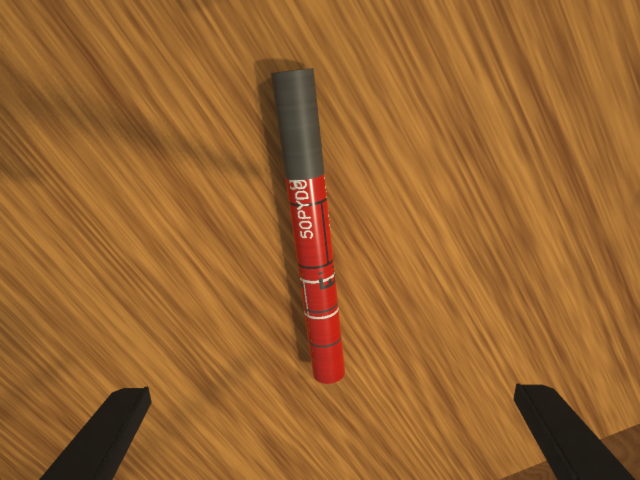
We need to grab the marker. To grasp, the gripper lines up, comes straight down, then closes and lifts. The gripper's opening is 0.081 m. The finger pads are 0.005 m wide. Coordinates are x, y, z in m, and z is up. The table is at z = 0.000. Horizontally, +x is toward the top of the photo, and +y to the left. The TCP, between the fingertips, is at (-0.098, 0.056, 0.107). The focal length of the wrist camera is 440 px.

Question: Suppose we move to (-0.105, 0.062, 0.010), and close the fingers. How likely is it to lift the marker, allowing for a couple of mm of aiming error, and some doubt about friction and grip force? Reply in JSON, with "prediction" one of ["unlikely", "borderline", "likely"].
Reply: {"prediction": "borderline"}

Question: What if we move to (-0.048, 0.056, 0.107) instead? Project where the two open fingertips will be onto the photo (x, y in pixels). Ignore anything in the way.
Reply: (110, 176) and (561, 167)

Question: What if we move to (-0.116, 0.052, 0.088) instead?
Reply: (200, 398) and (494, 395)

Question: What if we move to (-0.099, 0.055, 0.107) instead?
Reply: (155, 394) and (519, 391)

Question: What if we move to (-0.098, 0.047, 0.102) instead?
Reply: (196, 379) and (545, 376)

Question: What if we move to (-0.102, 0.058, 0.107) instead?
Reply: (147, 405) and (506, 403)

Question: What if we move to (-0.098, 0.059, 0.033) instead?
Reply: (214, 258) and (429, 255)

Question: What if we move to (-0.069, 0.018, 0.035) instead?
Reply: (322, 185) and (557, 181)
